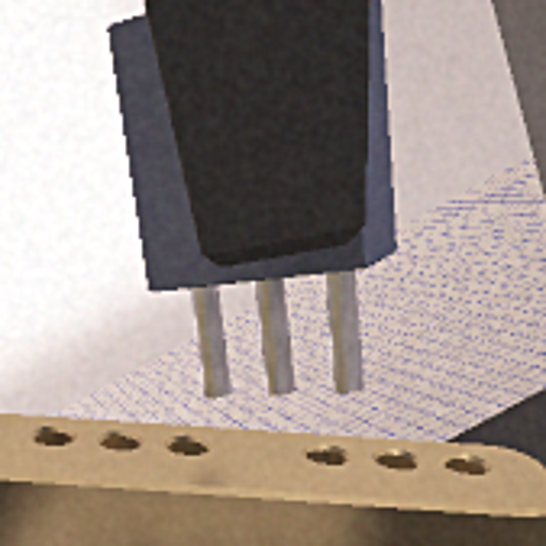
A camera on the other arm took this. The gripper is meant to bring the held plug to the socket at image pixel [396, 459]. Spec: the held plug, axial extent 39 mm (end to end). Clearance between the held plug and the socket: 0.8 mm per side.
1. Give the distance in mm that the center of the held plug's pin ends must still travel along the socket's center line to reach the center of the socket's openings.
8 mm

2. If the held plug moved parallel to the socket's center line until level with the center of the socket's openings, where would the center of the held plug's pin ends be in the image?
[272, 455]

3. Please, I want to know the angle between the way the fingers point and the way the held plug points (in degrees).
0

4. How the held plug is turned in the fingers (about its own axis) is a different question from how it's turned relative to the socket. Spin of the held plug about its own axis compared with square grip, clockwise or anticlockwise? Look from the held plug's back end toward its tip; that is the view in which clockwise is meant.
clockwise

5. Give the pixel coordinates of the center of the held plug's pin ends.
[281, 392]

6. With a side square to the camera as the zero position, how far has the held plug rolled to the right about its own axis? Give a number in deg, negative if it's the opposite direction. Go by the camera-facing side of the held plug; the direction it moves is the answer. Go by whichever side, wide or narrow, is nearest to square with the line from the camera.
-26

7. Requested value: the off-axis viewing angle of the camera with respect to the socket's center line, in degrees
67

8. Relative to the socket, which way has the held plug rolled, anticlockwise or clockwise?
clockwise

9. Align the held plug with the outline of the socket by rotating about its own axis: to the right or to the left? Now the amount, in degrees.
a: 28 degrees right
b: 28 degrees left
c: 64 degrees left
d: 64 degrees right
a

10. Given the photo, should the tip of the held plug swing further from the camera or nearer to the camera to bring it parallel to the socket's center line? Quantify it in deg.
6 degrees further

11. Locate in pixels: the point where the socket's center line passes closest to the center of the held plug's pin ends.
[409, 396]

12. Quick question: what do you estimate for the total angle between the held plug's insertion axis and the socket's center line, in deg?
16
